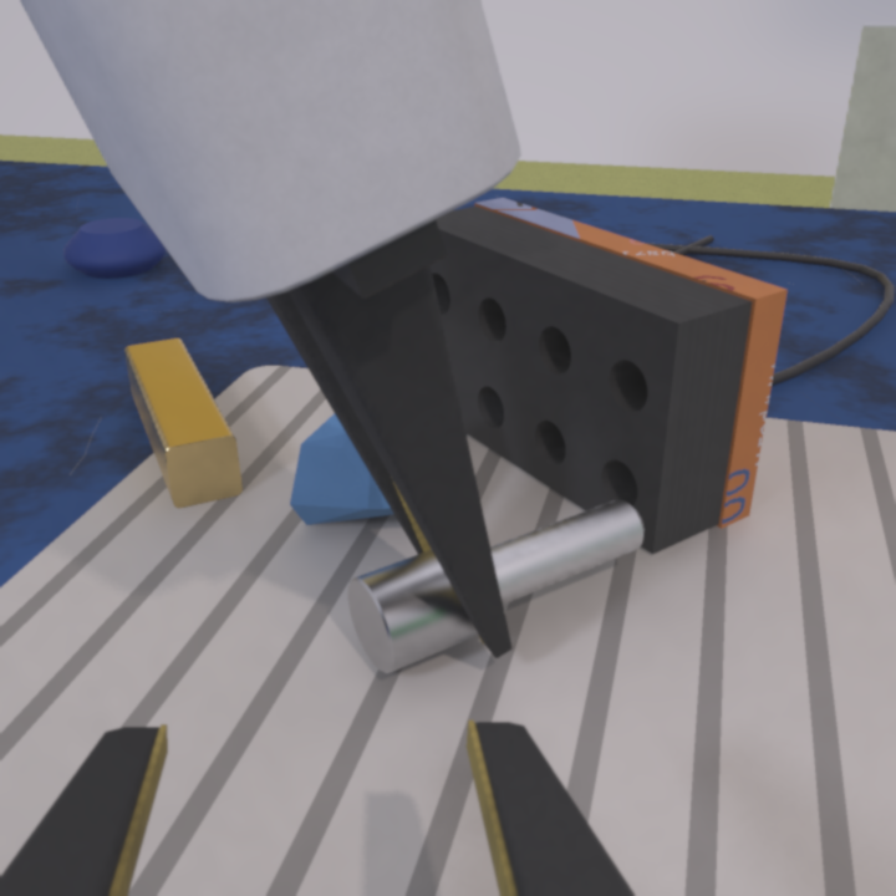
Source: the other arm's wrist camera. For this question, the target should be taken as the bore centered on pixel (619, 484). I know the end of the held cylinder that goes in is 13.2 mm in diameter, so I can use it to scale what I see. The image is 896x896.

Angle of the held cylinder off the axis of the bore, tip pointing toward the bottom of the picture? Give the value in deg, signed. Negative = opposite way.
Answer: 1

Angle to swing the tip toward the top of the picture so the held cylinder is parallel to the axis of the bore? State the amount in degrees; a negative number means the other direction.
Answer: 1

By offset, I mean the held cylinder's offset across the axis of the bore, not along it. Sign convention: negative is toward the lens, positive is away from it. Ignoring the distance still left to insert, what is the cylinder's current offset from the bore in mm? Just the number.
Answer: -11.3

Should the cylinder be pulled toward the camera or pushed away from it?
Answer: pushed

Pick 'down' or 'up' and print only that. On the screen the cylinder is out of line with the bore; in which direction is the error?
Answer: down

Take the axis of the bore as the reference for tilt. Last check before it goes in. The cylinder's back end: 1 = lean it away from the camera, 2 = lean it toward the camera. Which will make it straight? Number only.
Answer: 2

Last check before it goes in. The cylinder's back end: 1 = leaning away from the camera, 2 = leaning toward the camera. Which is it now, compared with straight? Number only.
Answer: 1

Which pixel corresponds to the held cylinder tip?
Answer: (631, 522)

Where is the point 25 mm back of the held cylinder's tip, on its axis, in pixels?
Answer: (548, 555)

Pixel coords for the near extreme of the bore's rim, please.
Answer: (634, 477)

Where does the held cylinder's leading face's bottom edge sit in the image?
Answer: (638, 540)

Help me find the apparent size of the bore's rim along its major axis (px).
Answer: 52

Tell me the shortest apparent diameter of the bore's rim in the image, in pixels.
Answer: 32

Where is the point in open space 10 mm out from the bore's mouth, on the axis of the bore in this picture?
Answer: (590, 495)

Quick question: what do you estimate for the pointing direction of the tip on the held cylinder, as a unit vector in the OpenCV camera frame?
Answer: [0.86, -0.27, 0.43]

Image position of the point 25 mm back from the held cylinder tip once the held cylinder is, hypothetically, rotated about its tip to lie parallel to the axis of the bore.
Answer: (552, 556)

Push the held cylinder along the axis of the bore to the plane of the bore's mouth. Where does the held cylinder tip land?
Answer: (661, 509)
